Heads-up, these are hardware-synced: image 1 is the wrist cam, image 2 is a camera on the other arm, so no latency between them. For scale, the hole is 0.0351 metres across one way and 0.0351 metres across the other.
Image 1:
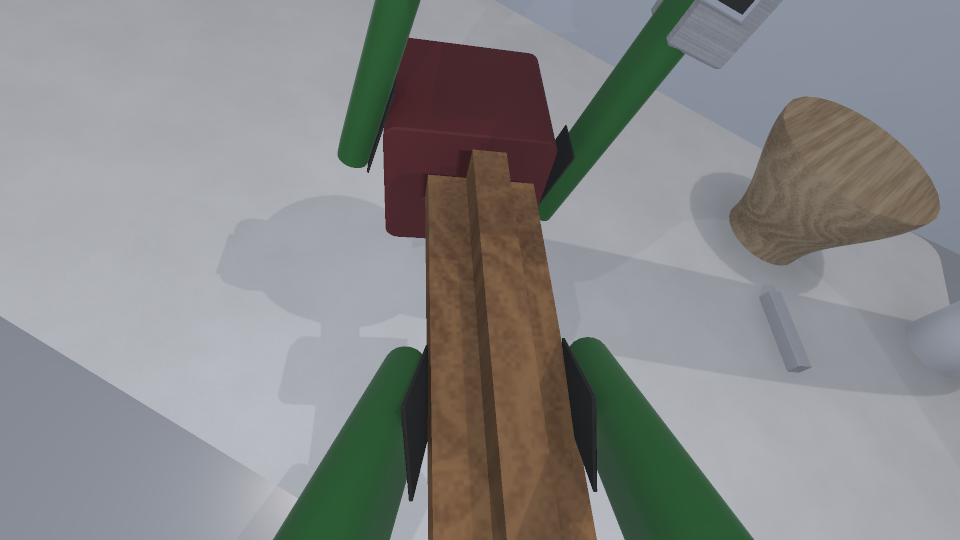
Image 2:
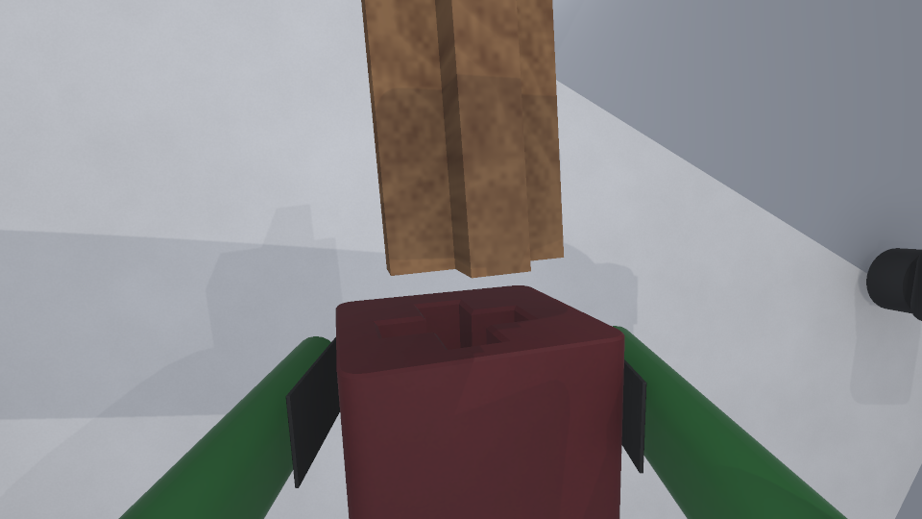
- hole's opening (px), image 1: [471, 190]
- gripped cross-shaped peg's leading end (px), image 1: [479, 190]
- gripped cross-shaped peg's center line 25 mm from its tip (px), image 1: [485, 254]
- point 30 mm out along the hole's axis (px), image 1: [475, 255]
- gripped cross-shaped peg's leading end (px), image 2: [474, 263]
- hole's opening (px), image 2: [454, 320]
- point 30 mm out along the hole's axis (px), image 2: [450, 192]
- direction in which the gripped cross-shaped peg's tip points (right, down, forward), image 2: [0.07, 0.99, 0.13]
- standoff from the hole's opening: 16 mm
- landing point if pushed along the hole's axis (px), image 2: [476, 341]
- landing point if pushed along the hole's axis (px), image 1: [477, 156]
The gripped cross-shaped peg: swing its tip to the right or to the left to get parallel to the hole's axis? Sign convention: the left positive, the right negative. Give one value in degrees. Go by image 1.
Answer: -1
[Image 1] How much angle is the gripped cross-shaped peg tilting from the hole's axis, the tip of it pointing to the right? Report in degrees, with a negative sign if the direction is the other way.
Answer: -1
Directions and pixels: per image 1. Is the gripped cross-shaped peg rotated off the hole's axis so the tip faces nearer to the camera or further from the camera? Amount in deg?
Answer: 3° nearer
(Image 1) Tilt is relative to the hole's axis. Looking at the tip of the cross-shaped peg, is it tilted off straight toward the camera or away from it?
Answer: Toward
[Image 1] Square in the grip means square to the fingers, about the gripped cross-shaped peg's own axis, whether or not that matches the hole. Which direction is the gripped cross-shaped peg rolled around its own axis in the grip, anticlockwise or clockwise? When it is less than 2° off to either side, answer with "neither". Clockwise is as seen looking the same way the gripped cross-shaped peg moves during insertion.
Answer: clockwise
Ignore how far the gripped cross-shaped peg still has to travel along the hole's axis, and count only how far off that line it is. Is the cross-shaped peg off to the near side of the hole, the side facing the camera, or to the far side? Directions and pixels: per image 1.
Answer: near
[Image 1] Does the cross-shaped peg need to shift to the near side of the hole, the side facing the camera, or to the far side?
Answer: far
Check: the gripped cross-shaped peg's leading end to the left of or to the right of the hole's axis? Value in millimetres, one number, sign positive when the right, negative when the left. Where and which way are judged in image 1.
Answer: 3
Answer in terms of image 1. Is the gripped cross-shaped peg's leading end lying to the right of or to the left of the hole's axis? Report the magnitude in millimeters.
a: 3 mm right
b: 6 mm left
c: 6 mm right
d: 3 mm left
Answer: a
